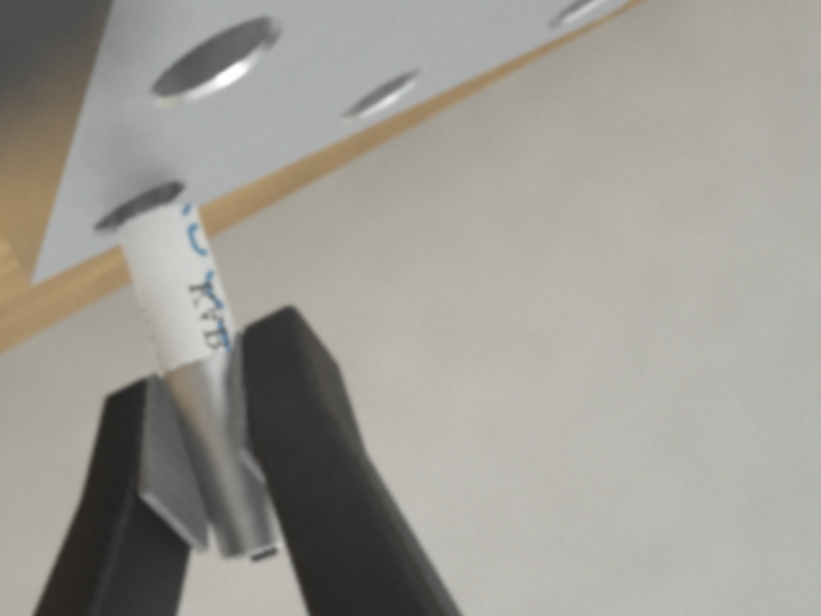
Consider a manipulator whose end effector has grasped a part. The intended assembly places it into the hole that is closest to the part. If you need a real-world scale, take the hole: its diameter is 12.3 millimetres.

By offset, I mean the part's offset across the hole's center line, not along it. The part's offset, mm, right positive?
1.5 mm

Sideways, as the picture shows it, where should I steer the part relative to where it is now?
Further left

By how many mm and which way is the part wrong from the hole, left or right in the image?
1.5 mm right

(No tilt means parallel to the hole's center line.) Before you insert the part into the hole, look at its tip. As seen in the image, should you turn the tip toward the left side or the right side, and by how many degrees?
The left side, 11 degrees

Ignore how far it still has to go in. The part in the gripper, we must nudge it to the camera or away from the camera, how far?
To the camera, 4.1 mm.

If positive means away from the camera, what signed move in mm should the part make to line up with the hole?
-4.1 mm

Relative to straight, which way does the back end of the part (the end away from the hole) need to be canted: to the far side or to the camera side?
Far side

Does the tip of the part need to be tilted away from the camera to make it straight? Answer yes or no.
no

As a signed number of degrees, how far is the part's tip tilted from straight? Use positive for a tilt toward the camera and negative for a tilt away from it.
-3°
